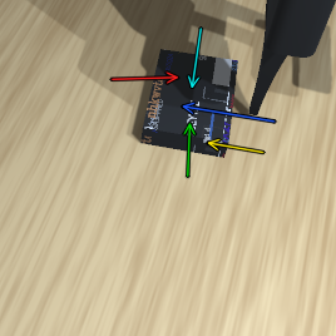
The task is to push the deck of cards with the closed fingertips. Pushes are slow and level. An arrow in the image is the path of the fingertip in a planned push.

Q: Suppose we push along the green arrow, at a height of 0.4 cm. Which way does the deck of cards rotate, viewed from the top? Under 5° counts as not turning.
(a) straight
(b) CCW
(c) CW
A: a
